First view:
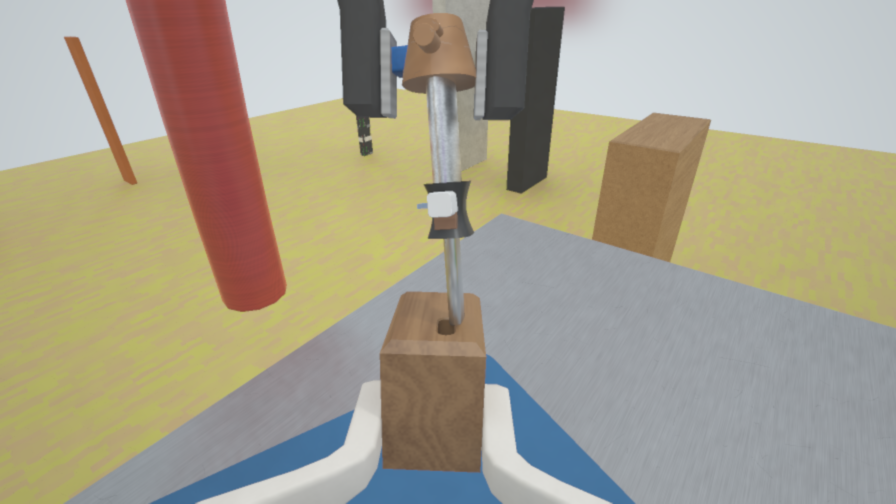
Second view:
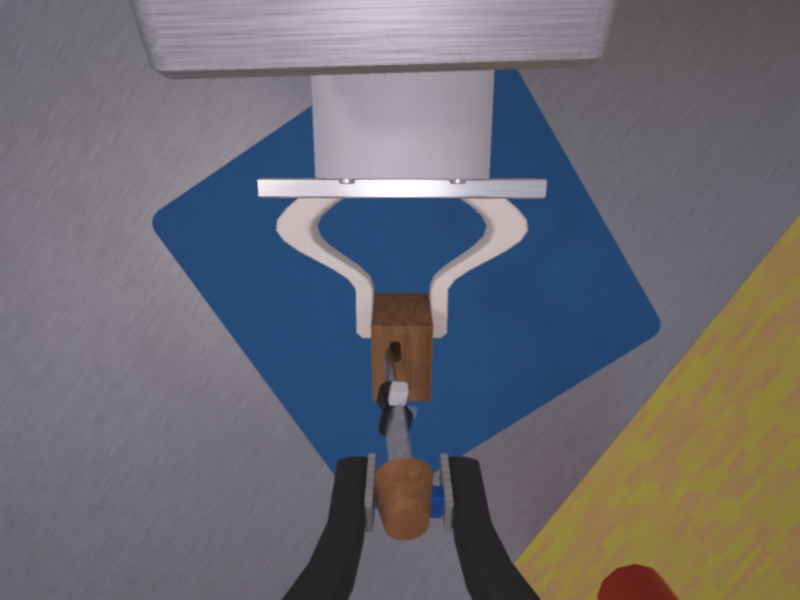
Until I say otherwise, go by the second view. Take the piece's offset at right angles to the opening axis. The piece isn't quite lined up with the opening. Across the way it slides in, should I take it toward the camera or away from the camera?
toward
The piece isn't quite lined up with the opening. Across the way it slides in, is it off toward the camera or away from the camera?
away
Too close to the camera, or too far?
Too far.
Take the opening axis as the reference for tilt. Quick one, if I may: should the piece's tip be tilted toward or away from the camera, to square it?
Away
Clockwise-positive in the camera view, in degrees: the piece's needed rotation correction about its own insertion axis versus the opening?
-9°
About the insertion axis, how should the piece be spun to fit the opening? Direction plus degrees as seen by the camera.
CCW 9°
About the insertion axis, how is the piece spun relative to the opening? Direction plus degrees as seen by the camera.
CW 9°
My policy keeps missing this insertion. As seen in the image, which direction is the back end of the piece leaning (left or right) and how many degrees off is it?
Right, 6 degrees
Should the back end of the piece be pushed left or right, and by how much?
Left, 6°
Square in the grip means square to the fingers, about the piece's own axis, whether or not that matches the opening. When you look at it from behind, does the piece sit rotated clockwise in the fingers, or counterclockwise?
clockwise
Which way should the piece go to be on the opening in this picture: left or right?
right
